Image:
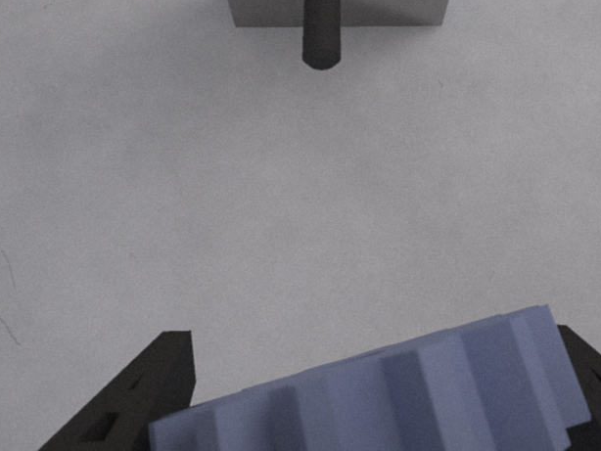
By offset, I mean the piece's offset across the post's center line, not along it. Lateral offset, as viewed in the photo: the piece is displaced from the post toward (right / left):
Right
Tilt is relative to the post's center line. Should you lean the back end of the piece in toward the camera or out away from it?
toward
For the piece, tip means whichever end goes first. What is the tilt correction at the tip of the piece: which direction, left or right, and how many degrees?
Right, 14°
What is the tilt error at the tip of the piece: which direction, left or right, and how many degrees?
Left, 14°
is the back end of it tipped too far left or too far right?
right
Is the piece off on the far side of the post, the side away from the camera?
No
